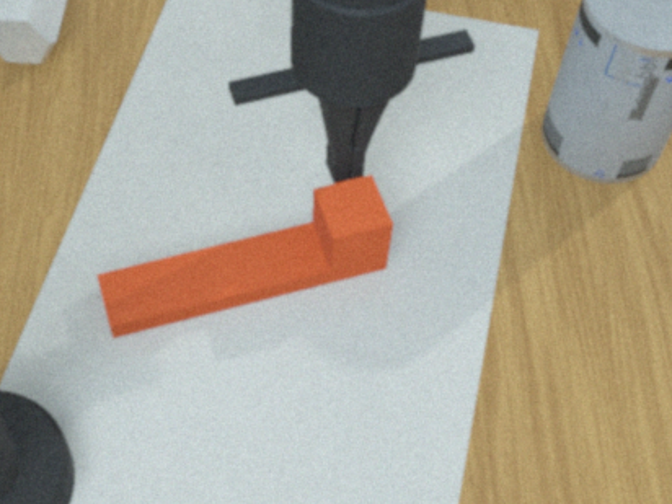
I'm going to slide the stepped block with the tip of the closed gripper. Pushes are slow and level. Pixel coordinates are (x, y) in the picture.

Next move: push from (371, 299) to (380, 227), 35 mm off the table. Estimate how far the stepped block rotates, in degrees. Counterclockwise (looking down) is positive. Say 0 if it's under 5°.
10
